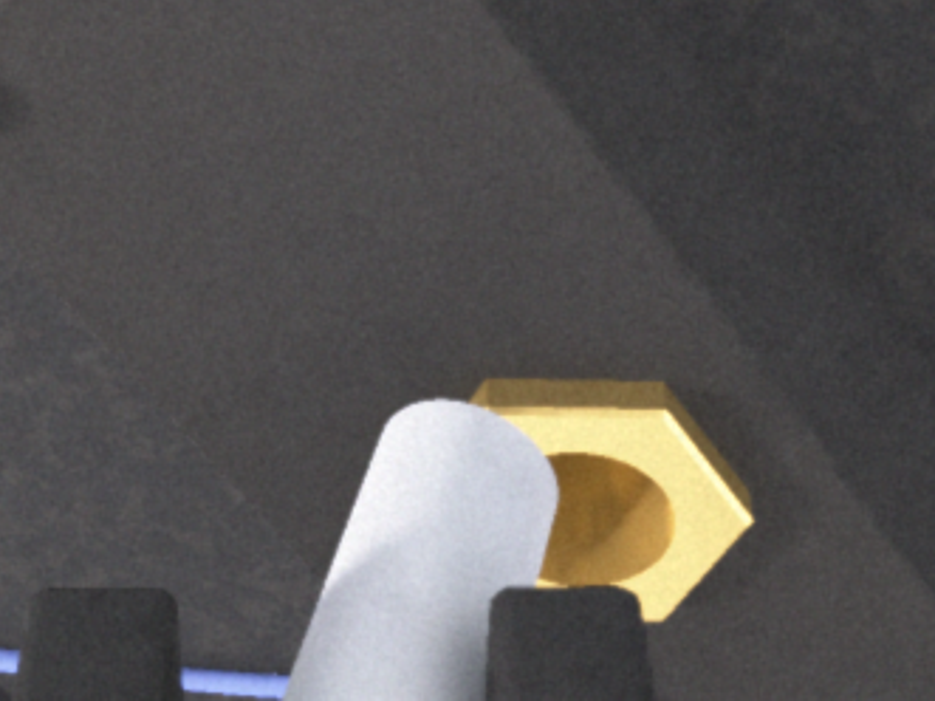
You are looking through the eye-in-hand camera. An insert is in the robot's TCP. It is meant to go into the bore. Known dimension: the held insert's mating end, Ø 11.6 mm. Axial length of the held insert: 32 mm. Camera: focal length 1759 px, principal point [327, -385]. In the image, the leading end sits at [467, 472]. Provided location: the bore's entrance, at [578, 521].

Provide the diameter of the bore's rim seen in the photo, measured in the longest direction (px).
194 px
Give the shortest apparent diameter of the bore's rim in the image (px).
134 px
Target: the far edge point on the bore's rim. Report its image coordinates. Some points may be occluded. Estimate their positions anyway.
[577, 586]
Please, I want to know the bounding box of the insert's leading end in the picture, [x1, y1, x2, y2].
[380, 400, 557, 542]
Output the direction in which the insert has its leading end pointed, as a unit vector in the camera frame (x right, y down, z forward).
[0.32, -0.37, 0.87]
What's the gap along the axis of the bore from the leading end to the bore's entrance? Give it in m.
0.0107 m
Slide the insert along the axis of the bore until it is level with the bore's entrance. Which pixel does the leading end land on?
[470, 340]
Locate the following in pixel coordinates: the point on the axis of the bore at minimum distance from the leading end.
[584, 661]
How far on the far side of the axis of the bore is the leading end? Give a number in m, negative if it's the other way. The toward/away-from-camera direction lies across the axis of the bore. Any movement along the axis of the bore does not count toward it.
-0.0173
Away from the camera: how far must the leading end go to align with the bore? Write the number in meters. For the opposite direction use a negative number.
0.0173
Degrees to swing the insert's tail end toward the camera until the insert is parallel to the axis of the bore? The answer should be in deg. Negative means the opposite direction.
-2
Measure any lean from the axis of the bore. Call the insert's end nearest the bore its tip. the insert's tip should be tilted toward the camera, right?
yes
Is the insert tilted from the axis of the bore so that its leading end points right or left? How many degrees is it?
Right, 13°
